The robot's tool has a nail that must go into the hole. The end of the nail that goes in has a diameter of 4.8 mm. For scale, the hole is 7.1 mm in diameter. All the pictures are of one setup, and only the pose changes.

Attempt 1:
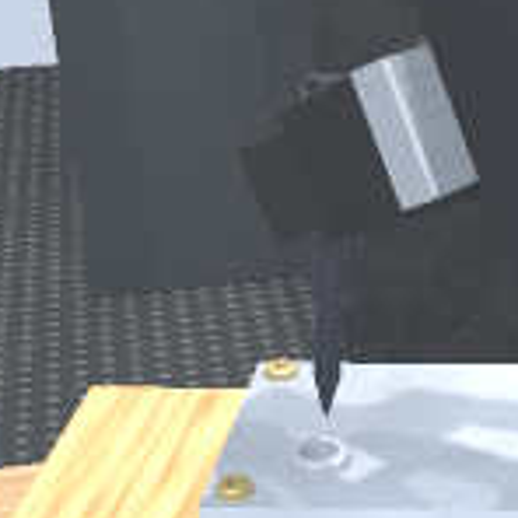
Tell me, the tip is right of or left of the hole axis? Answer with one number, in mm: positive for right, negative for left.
1.7
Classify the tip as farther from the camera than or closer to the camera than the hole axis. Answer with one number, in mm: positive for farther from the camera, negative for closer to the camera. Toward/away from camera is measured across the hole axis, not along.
-0.4
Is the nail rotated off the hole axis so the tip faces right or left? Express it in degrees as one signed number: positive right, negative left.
-6
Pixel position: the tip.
(325, 414)
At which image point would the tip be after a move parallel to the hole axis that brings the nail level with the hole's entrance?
(328, 450)

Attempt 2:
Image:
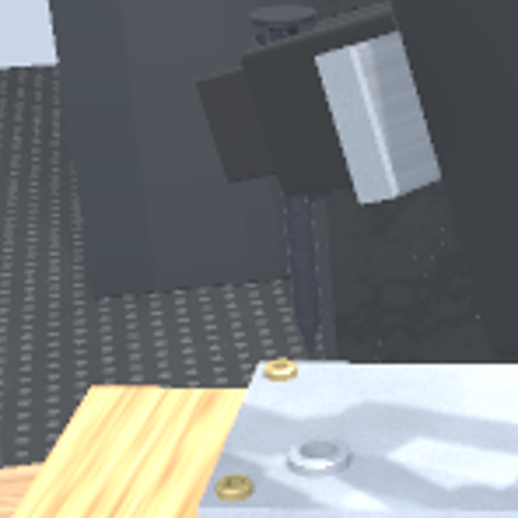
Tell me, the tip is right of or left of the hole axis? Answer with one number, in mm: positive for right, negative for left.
0.0
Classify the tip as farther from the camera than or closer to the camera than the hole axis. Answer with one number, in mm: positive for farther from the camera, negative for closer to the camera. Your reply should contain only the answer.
0.0
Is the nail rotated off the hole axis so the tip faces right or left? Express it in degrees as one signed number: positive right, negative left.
0
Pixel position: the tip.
(310, 355)
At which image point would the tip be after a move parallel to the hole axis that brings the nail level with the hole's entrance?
(318, 450)
